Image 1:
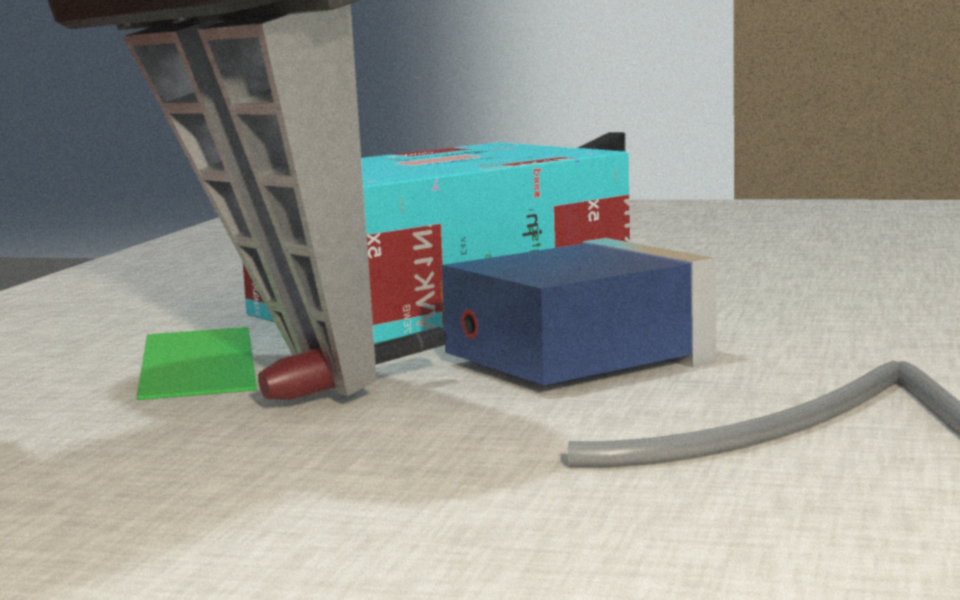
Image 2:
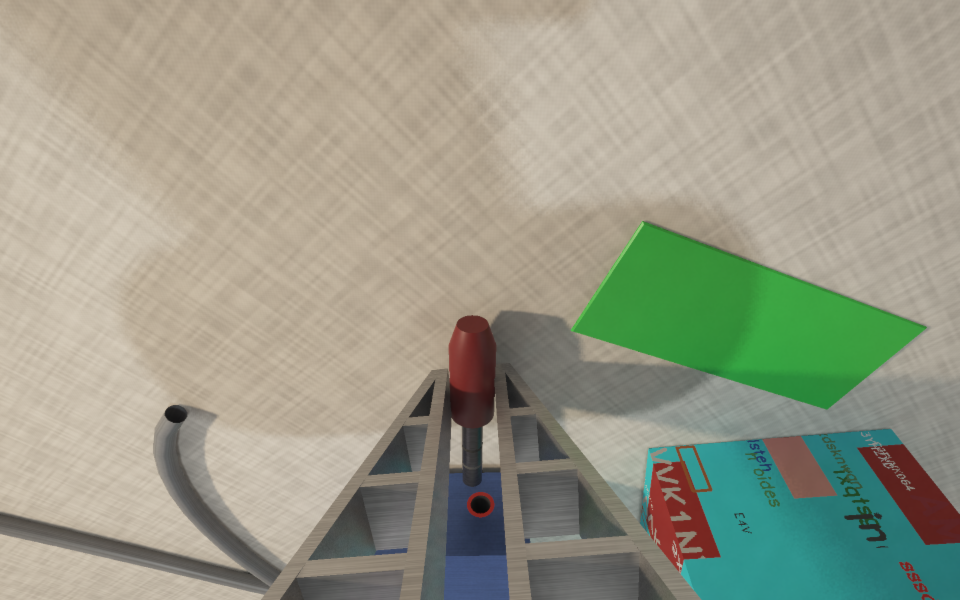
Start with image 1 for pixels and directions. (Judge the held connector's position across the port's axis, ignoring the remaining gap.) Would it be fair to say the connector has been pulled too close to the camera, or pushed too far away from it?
pulled

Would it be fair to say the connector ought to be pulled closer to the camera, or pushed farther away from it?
pushed

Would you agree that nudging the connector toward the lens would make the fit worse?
Yes

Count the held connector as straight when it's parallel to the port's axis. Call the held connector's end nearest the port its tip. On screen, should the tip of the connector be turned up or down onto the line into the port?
down

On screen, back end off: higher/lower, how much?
Lower, 5°

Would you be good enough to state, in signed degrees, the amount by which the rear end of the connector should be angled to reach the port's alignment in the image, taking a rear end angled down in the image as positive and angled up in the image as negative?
-5°

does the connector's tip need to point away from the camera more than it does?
yes

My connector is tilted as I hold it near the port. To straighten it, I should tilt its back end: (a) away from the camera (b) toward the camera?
b

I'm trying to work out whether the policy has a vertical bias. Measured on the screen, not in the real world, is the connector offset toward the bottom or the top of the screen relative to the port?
Bottom
